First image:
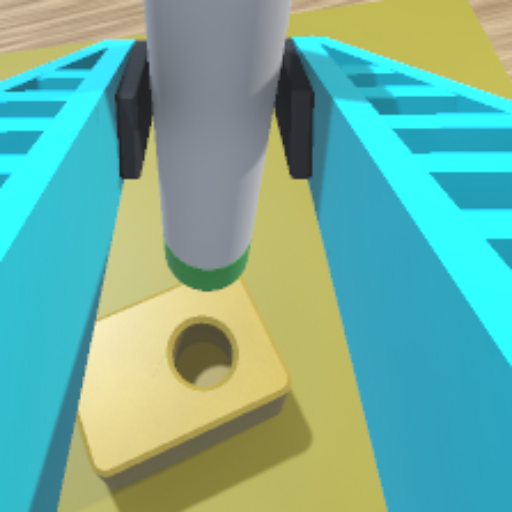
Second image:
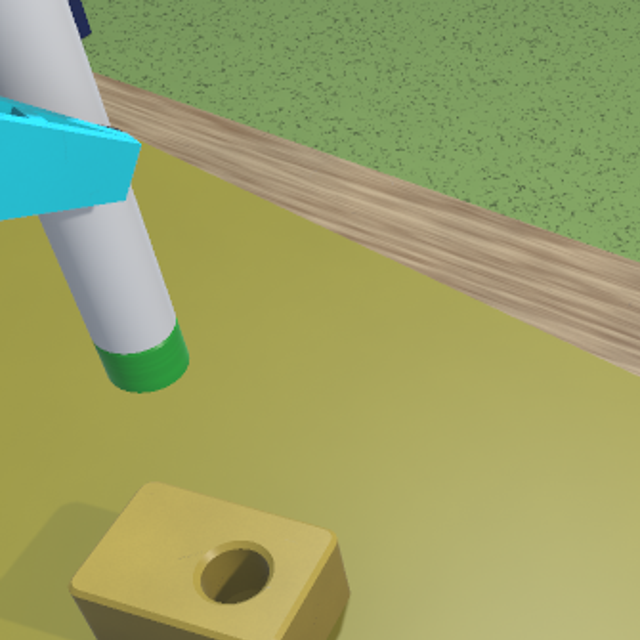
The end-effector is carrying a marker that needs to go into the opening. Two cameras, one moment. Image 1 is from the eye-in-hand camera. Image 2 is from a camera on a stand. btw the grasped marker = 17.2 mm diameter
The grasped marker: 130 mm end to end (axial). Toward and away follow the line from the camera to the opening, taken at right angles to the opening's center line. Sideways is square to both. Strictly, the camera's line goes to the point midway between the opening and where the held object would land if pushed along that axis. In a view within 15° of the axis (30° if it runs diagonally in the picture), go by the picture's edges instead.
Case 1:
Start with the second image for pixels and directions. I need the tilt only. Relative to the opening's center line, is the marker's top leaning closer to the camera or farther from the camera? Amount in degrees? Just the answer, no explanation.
closer, 2°
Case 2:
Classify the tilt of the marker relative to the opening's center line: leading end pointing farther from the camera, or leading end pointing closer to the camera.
farther
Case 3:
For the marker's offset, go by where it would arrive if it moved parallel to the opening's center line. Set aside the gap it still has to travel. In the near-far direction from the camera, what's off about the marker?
It's too near the camera.
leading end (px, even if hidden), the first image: [206, 251]
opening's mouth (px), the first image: [202, 352]
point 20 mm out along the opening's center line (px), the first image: [200, 332]
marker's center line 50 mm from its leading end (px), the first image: [211, 124]
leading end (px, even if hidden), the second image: [149, 366]
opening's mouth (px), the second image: [233, 572]
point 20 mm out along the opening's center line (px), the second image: [217, 528]
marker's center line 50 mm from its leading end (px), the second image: [77, 179]
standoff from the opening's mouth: 83.2 mm
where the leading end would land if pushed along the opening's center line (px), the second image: [232, 583]
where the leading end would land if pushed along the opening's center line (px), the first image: [211, 361]
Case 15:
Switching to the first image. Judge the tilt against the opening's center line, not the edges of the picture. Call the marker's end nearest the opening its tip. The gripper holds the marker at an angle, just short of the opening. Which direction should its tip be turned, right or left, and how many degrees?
Right, 2 degrees
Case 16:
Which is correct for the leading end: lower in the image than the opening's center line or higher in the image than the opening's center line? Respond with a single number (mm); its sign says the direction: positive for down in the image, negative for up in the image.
+2.6
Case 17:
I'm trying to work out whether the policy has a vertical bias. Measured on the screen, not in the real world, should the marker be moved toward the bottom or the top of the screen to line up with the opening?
Top
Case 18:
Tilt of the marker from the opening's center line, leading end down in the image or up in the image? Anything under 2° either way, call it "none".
none
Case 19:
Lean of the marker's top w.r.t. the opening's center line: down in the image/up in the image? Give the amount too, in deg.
down, 1°
